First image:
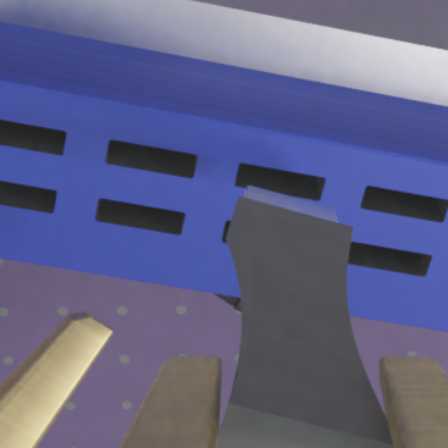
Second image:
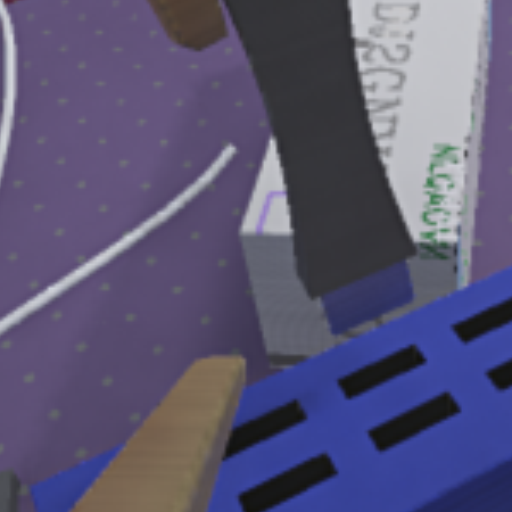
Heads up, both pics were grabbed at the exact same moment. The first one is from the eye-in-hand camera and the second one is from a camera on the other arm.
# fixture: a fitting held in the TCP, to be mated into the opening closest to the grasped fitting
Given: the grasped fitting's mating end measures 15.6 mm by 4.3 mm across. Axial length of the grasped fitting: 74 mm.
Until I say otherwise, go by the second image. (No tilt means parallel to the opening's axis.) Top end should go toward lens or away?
toward
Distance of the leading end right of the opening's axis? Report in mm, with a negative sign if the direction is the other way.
-1.0
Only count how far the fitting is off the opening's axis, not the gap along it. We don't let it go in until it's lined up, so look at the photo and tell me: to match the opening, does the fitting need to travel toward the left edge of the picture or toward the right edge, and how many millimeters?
Toward the right edge, 1.0 mm
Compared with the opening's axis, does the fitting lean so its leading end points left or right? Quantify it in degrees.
6° right
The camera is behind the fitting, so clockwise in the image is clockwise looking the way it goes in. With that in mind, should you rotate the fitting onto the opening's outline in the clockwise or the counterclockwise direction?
Rotate it in the counterclockwise direction.
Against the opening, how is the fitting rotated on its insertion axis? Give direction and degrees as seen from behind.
Clockwise 4°
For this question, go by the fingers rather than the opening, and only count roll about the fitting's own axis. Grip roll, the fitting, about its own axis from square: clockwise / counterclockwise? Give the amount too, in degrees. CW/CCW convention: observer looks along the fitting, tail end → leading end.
16° clockwise
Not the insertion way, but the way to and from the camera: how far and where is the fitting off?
2.4 mm too far from the camera
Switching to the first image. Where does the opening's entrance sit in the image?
[280, 182]
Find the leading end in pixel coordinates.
[287, 207]
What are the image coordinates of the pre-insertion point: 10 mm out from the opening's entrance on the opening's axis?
[283, 208]
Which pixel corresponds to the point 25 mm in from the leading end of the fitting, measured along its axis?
[291, 267]
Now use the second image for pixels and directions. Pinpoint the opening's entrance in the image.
[382, 371]
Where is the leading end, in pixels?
[370, 311]
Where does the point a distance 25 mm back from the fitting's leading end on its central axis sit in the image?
[340, 200]
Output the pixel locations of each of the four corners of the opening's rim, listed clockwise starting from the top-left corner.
[335, 380], [414, 342], [428, 362], [347, 400]
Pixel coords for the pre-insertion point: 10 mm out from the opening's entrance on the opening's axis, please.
[378, 336]
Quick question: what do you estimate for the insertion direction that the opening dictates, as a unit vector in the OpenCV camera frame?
[0.04, 0.74, 0.67]
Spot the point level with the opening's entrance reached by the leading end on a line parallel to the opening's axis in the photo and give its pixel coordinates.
[375, 361]
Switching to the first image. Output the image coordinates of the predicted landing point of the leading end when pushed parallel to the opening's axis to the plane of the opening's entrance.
[283, 169]
